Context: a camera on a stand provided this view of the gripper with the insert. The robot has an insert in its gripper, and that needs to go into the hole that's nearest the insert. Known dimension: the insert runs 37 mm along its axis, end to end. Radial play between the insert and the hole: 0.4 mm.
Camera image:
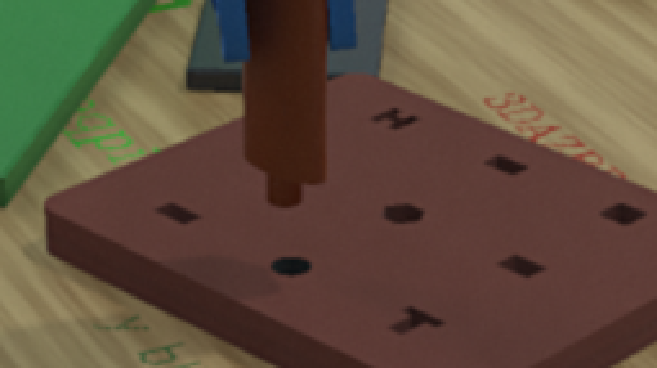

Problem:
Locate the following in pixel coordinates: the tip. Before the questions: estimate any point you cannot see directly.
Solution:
(284, 200)
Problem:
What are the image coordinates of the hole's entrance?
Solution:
(291, 266)
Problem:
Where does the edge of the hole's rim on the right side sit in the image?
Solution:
(311, 266)
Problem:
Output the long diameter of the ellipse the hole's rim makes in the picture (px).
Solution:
41 px
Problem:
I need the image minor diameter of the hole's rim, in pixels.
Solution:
19 px
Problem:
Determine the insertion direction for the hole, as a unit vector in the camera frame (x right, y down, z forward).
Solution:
[-0.06, 0.87, 0.49]
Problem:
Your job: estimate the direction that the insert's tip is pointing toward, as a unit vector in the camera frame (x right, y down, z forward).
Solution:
[-0.06, 0.87, 0.49]
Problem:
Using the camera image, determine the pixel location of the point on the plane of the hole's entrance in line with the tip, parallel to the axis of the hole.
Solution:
(285, 269)
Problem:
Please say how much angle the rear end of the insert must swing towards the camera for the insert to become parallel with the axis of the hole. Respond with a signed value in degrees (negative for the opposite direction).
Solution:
0.3
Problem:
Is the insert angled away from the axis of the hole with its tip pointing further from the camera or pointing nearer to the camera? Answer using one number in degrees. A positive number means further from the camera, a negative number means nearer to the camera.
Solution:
-0.3
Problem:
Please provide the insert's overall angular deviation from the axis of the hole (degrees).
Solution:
0.5°
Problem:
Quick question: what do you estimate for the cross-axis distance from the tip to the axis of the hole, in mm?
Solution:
1.1 mm
